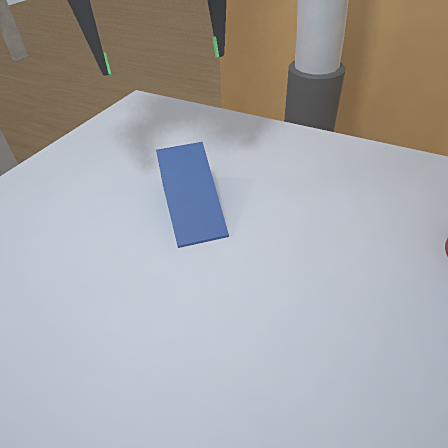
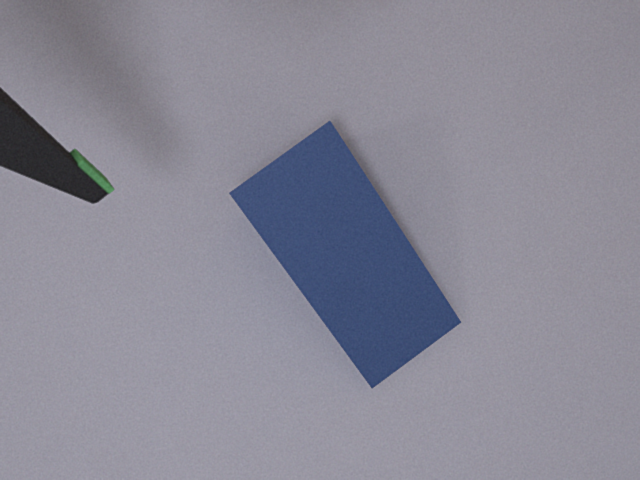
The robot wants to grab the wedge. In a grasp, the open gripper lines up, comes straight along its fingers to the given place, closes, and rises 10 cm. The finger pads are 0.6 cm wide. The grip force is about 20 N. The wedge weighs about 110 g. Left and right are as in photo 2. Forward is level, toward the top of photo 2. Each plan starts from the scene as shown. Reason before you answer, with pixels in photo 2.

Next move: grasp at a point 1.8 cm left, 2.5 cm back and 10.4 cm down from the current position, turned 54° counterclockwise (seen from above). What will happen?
Open fingertips: (216, 95) and (228, 324)
Their height above the table: 2.0 cm
Way in: clear.
Between the pads: nothing. They close 0.4 cm to the side of it.
Answer: The fingers miss it, and close on air.

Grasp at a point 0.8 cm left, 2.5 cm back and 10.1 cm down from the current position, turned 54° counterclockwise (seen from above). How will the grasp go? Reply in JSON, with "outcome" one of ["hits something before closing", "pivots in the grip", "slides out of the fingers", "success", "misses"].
Open fingertips: (238, 94) and (251, 324)
Their height above the table: 2.3 cm
Way in: clear.
The fingers overlap it by 1.4 cm from their tips.
They meet a corner or a slope.
That's too steep for friction to hold.
Answer: {"outcome": "slides out of the fingers"}
